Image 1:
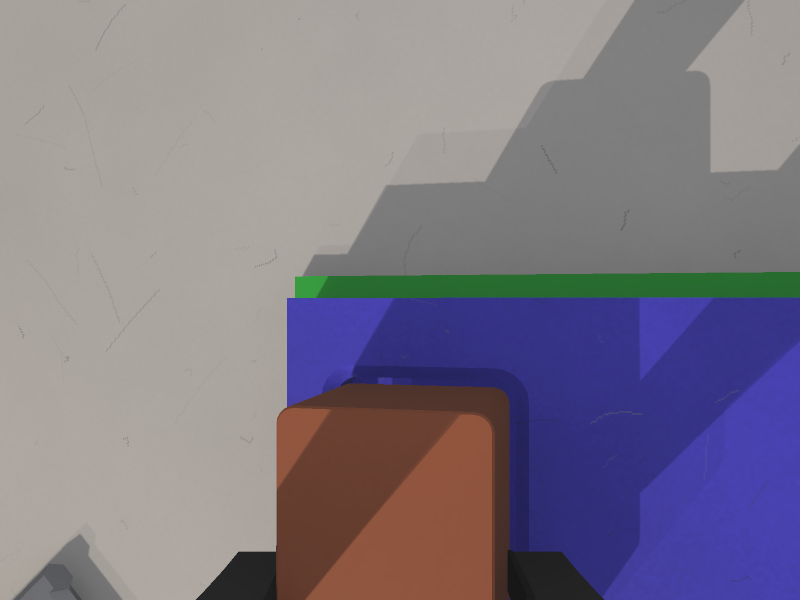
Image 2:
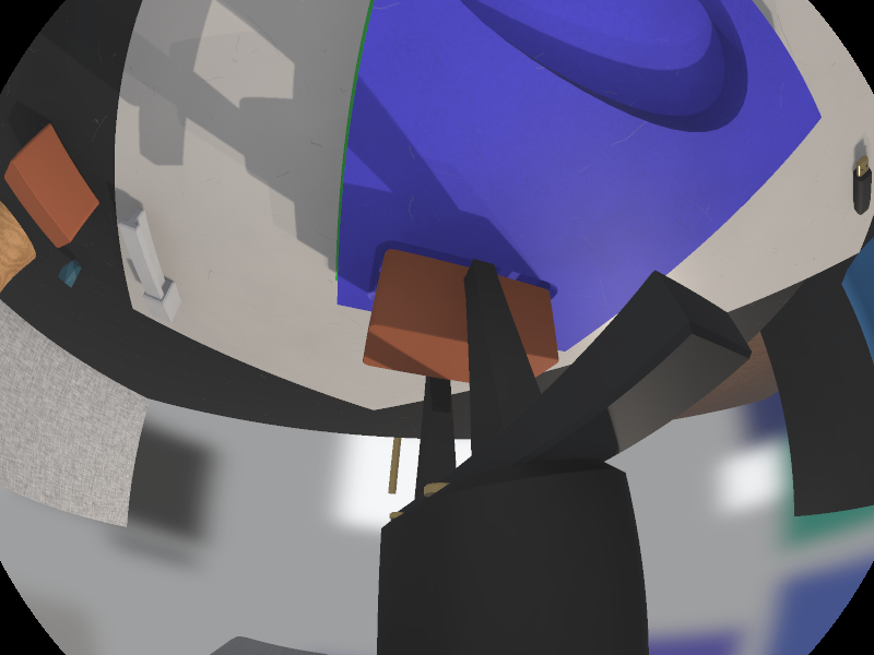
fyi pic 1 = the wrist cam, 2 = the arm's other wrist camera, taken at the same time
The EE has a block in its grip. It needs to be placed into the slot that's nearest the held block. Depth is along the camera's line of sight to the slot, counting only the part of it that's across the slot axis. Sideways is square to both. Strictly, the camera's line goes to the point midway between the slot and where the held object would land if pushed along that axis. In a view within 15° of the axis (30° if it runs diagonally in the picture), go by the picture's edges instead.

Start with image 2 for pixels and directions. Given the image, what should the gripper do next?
It's lined up and straight, so push it straight in.
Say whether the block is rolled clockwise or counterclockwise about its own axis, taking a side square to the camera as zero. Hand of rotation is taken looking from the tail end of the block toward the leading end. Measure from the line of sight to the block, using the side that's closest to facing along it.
clockwise
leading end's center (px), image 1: (421, 556)
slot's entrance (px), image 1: (421, 555)
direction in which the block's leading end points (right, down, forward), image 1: [0.23, 0.00, 0.97]
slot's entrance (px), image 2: (460, 293)
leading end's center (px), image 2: (460, 294)
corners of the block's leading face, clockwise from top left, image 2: (386, 246), (552, 290), (513, 329), (374, 299)
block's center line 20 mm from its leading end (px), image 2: (458, 351)
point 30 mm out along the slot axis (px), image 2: (457, 384)
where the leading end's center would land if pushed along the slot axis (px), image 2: (460, 293)
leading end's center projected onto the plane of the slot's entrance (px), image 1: (421, 556)
